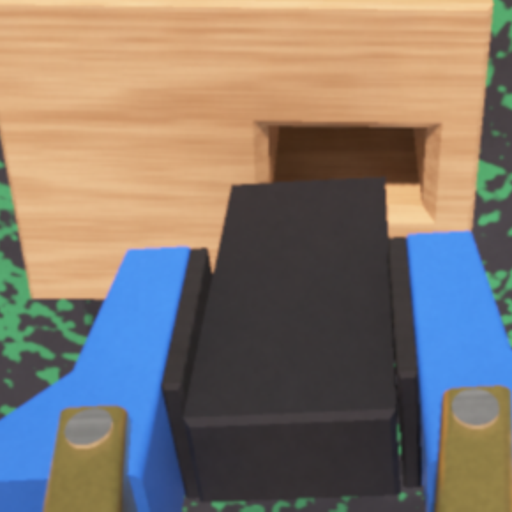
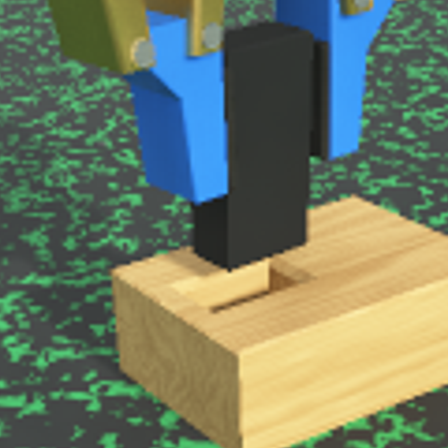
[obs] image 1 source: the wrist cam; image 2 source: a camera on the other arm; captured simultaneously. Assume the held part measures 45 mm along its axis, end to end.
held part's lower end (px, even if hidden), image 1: [312, 214]
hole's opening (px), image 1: [346, 173]
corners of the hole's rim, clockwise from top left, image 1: [266, 132], [427, 134], [422, 213], [269, 211]
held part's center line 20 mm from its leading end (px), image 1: [305, 304]
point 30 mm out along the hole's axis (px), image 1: [346, 310]
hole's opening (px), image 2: [243, 281]
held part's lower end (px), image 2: [250, 250]
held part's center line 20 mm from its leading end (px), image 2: [250, 161]
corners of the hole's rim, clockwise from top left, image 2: [181, 285], [268, 257], [305, 277], [215, 307]
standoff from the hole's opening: 4.4 mm
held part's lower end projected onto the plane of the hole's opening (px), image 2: [250, 269]
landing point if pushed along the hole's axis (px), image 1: [313, 197]
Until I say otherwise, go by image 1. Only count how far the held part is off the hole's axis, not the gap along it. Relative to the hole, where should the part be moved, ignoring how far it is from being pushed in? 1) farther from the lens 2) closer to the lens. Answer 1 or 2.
2
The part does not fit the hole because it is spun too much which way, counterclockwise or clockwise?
counterclockwise
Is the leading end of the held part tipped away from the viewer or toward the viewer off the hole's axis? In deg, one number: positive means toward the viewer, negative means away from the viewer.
-1
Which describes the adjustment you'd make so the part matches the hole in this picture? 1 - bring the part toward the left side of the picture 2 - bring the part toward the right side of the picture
2
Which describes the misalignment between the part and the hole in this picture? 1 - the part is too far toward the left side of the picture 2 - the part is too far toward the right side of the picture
1
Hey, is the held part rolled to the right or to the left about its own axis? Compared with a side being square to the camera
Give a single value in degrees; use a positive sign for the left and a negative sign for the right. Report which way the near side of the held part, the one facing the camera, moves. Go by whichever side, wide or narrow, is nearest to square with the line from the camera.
8
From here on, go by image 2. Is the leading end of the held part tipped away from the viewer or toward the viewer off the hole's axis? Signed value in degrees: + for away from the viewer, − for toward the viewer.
1
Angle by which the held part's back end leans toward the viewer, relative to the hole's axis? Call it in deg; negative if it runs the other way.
1
